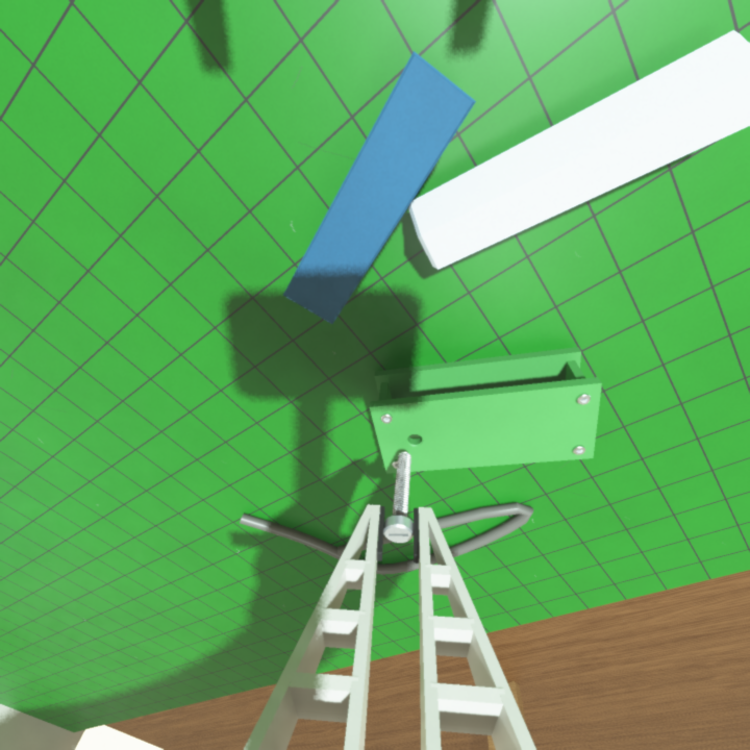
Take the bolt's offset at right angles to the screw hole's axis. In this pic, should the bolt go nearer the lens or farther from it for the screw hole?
Nearer

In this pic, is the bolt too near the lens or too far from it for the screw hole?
Too far

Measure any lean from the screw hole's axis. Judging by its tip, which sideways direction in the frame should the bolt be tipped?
Left

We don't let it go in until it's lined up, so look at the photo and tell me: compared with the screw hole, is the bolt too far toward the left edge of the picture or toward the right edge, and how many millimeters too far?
Toward the left edge, 4 mm

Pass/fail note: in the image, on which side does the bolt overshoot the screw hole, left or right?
Left

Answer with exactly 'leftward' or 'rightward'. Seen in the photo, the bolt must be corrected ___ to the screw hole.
rightward

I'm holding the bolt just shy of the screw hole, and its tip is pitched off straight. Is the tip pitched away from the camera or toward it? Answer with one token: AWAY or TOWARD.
TOWARD

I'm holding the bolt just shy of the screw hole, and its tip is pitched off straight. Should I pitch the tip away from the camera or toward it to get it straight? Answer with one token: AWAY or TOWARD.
AWAY
